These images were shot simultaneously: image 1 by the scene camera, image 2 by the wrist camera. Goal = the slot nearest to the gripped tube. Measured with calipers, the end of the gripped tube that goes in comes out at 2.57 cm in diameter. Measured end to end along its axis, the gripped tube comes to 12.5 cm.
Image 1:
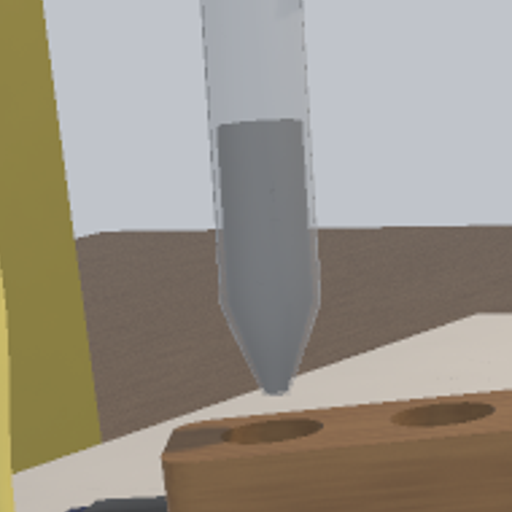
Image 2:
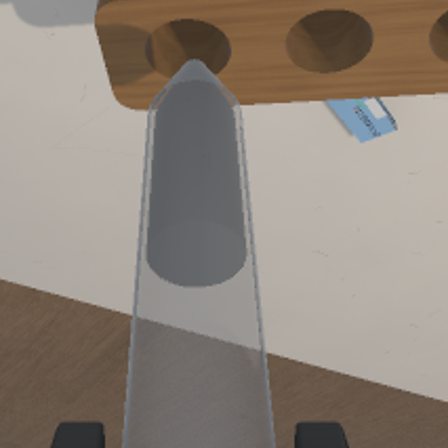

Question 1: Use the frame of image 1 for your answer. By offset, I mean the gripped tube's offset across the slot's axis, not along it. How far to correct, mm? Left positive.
2.4 mm

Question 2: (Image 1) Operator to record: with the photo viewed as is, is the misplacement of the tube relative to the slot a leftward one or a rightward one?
Rightward

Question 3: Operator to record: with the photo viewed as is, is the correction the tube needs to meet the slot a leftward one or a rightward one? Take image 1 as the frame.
Leftward

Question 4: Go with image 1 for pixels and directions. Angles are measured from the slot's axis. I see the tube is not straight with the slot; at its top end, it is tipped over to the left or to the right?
It is tipped to the right.

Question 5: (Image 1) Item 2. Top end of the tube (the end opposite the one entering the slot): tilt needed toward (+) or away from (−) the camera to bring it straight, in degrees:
9°

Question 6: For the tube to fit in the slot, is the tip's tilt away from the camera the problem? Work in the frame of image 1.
No
